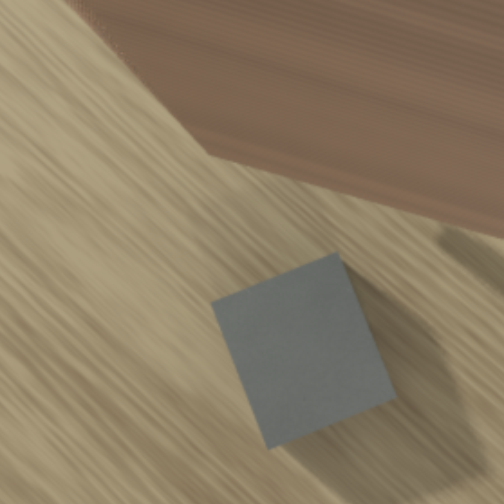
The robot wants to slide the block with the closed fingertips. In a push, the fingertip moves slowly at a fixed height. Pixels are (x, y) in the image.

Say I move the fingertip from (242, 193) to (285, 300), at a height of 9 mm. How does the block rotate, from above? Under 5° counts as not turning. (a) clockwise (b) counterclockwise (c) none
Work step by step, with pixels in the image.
In the image, it goes mostly down.
The center of mass is at (305, 349).
The push's line passes through the center of mass.
Pushing down, through the center of mass, slides it with almost no turn.
Answer: c
